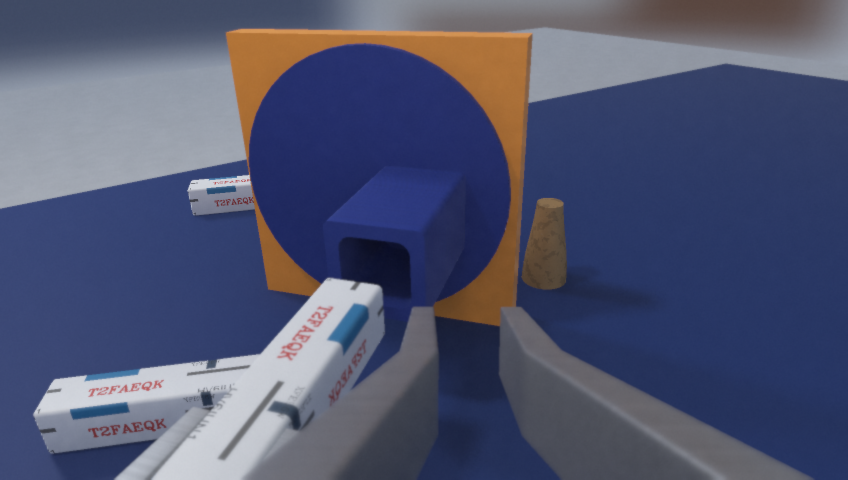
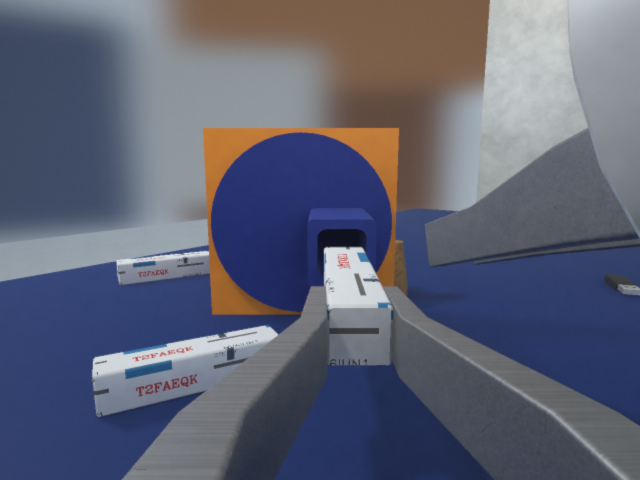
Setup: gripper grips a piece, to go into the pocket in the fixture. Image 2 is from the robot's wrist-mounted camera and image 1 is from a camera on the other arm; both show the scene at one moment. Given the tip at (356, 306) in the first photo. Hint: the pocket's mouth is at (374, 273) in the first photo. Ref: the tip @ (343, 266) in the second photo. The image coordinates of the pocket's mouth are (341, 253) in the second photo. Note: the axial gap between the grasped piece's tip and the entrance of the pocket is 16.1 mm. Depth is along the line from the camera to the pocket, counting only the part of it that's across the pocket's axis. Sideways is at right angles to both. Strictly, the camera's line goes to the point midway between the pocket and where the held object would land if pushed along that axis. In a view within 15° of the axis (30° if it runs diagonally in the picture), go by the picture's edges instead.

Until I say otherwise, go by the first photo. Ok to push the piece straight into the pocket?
Yes. It's lined up and straight, so slide it straight in.
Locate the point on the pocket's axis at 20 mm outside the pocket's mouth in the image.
(350, 305)
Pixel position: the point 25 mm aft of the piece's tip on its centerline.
(320, 355)
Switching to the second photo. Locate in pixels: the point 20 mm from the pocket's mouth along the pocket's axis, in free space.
(344, 262)
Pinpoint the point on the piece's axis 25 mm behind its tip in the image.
(347, 281)
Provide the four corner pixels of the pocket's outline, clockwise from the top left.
(317, 229), (366, 229), (365, 277), (317, 277)
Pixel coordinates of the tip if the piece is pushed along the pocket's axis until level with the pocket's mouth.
(341, 258)
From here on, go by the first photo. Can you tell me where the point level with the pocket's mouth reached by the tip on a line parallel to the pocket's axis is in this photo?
(375, 280)
